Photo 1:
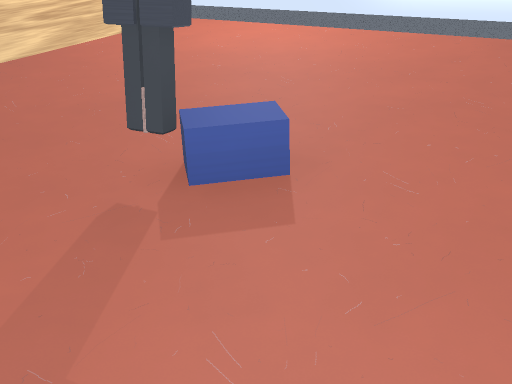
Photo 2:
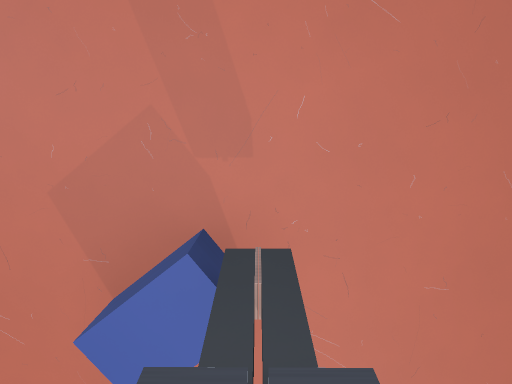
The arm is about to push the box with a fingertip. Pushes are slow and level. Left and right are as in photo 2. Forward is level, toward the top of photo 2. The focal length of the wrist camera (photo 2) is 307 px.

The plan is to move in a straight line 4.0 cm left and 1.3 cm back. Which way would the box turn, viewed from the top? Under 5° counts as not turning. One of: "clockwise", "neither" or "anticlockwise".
anticlockwise

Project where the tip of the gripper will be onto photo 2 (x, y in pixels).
[165, 291]

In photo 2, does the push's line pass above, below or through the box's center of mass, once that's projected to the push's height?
Above it

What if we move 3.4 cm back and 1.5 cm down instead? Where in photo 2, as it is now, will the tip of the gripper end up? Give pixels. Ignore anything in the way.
[258, 316]
